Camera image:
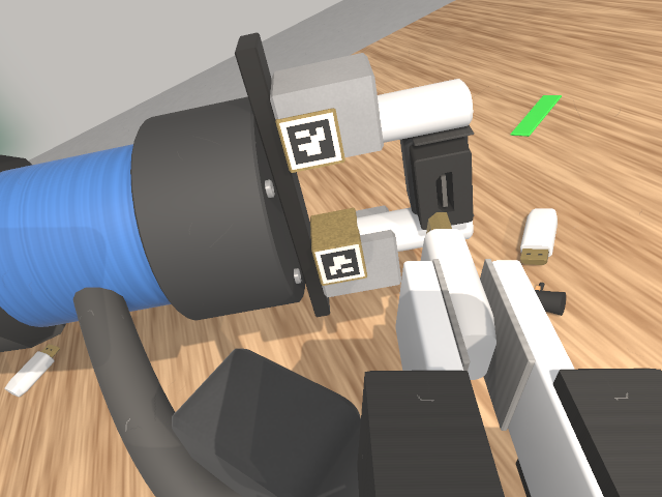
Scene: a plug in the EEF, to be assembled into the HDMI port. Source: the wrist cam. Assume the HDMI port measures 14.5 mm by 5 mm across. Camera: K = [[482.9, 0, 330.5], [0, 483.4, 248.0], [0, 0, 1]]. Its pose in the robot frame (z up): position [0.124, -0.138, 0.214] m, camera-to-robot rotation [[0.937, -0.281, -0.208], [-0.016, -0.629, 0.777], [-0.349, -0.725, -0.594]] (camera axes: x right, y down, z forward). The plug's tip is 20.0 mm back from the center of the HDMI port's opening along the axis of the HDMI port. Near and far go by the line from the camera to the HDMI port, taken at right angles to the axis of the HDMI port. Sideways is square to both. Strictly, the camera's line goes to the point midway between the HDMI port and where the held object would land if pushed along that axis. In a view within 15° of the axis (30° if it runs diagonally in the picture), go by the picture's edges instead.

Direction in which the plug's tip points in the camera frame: [-0.01, -0.62, 0.78]
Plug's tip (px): (434, 233)
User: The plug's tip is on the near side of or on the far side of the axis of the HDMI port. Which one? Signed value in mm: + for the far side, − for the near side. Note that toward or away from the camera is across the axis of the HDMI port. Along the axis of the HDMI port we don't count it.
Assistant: -2.9
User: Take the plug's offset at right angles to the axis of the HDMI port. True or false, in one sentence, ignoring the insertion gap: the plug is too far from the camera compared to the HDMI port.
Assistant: False, it is not too far from the camera.
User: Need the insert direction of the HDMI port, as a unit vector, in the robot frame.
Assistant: [0.00, 1.00, 0.01]
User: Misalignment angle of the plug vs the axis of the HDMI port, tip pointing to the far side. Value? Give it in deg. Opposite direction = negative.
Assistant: 1
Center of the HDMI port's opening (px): (445, 193)
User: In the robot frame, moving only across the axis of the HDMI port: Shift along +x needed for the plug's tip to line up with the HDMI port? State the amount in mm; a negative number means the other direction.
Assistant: 6.6
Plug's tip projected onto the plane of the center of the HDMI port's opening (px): (422, 193)
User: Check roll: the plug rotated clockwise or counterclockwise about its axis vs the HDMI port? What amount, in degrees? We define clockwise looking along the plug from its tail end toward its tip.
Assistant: Clockwise, 12 degrees
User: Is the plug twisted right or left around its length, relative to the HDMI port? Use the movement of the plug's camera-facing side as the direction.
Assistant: Right
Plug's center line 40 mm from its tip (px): (468, 348)
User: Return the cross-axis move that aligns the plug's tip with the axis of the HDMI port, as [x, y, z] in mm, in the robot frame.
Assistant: [6.6, 0.0, -2.7]
